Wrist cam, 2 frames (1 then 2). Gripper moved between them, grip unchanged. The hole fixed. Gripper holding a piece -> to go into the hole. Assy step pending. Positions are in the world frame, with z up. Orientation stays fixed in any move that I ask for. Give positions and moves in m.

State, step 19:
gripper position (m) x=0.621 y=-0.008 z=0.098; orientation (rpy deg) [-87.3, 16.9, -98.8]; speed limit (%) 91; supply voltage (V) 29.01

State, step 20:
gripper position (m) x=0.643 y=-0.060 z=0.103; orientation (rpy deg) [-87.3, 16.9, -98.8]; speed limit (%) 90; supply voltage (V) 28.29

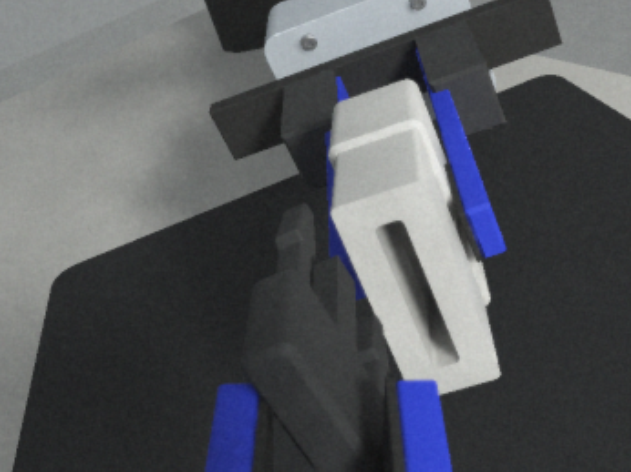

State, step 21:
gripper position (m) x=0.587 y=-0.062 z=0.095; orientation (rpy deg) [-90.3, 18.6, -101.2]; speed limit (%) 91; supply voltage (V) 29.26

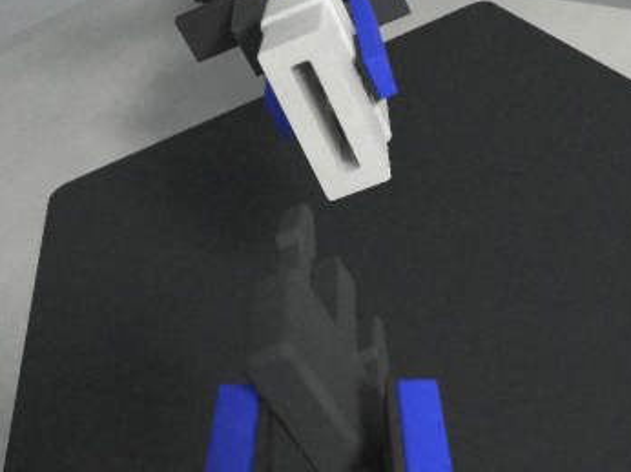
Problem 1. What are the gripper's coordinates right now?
x=0.587 y=-0.062 z=0.095
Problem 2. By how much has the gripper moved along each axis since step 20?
x=-0.056 y=-0.002 z=-0.008
